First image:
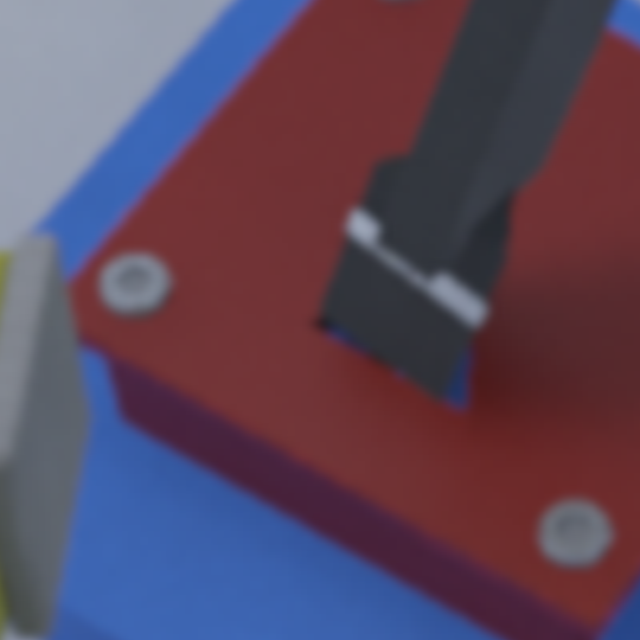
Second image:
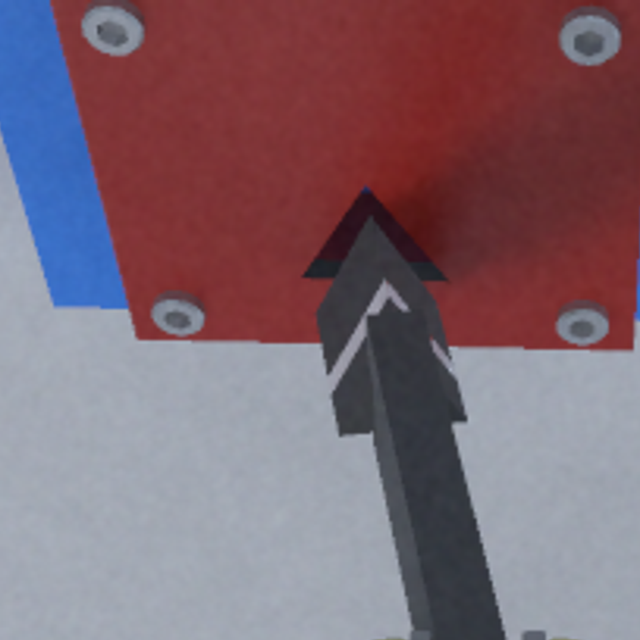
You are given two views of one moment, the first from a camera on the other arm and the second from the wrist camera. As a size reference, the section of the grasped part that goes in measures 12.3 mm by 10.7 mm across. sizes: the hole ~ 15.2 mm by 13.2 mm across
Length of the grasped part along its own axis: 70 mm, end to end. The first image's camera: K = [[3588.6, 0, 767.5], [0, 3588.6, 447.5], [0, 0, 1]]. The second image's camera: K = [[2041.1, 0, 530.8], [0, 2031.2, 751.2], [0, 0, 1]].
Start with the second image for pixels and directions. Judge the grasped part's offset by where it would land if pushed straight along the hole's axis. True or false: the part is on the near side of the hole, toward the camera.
False
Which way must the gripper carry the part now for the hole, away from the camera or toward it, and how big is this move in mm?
Toward the camera, 1.8 mm.
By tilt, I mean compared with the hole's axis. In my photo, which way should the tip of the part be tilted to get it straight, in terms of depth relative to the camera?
Toward the camera
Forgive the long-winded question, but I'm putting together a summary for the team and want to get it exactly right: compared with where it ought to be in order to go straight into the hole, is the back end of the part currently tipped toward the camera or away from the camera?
Toward
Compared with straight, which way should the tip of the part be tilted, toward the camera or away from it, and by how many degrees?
Toward the camera, 14°
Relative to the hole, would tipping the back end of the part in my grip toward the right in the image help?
No
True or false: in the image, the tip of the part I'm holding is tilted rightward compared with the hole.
False
